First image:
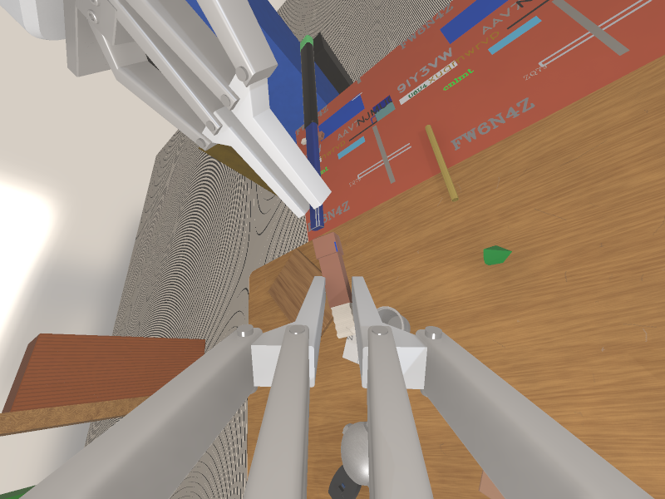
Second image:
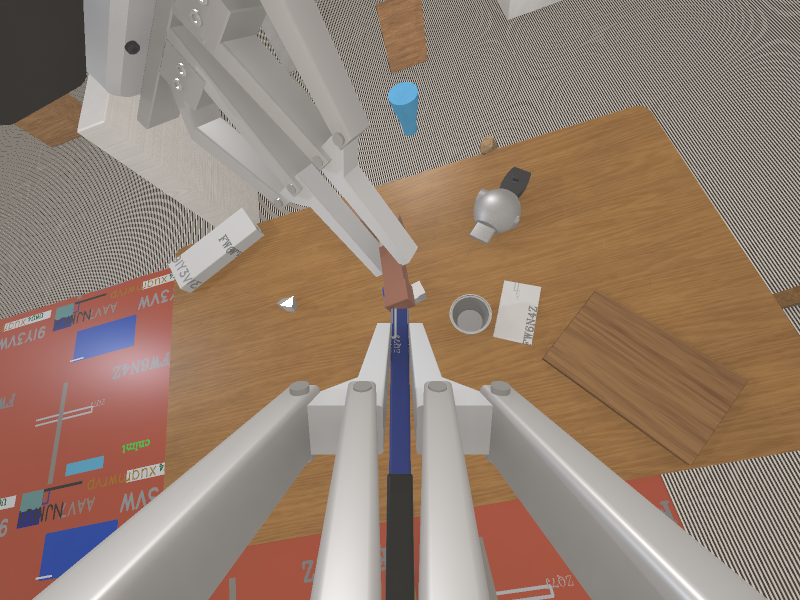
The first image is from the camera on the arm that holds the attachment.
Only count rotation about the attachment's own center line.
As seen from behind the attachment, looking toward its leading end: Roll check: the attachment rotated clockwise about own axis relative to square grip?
No
